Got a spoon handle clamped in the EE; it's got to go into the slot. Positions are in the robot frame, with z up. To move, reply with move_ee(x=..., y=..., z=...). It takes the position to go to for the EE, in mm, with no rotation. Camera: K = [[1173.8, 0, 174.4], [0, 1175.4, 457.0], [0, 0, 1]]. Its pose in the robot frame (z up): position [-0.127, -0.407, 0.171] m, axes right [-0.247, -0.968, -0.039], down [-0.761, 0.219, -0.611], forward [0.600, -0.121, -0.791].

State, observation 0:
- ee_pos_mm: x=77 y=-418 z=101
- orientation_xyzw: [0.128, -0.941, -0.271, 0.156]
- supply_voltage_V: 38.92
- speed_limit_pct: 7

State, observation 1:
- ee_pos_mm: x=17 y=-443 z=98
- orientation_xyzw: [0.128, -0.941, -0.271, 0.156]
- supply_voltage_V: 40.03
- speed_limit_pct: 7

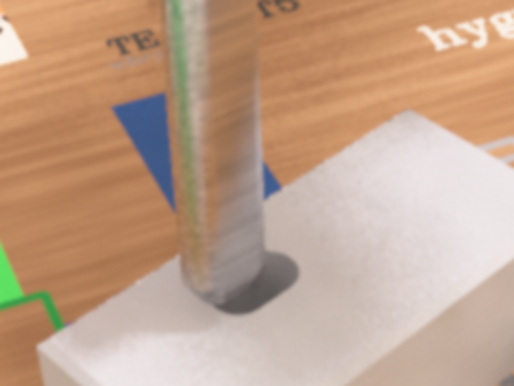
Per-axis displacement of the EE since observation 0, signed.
x=-60 y=-25 z=-3
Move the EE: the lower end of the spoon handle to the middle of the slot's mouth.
move_ee(x=20, y=-449, z=96)
